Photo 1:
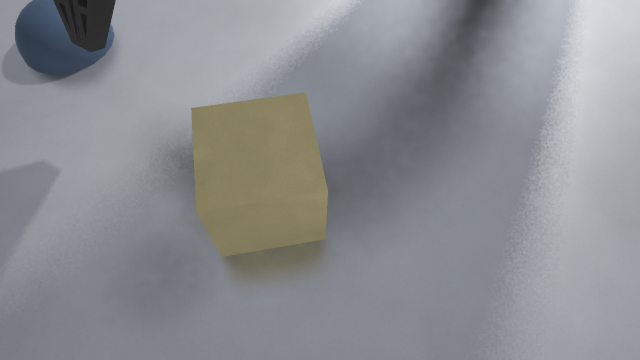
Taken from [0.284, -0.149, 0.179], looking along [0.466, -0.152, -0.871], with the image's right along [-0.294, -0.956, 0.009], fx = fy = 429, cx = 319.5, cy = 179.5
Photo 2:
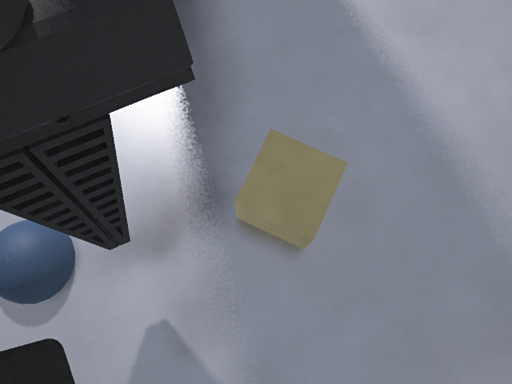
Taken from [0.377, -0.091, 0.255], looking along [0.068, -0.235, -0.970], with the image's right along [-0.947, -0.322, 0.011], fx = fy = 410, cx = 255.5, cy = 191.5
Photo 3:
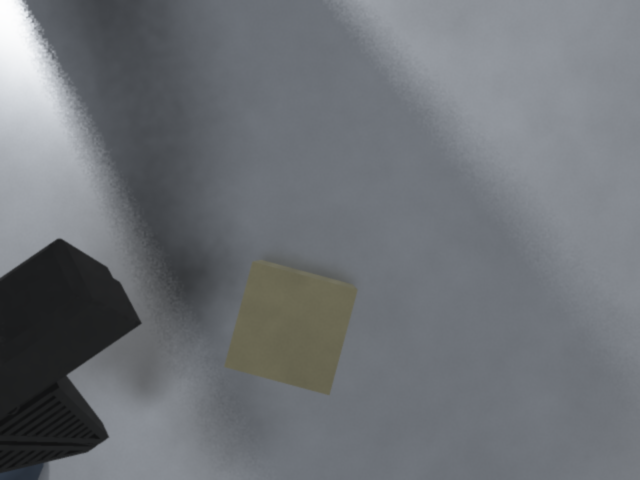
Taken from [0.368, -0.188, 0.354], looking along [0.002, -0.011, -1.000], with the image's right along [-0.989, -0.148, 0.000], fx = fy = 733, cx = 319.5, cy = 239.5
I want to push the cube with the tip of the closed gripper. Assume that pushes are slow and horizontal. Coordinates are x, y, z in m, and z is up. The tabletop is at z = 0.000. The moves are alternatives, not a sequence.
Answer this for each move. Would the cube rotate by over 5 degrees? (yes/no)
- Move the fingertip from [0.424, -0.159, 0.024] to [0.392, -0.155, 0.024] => no
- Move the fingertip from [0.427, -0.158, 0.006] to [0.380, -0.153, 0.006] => no
